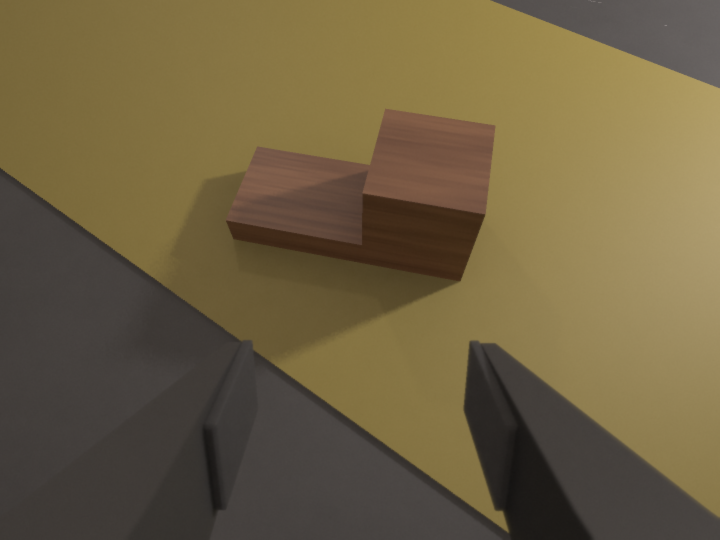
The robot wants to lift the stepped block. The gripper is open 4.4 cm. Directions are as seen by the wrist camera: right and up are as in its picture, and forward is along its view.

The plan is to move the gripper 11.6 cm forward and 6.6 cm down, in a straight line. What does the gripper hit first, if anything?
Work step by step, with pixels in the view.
Path of the gripper's tip: (360, 375) to (360, 467)
Height above the table: 11.3 cm to -2.0 cm
After 10.8 cm, a finger hits the table at (305, 473).
Answer: The table
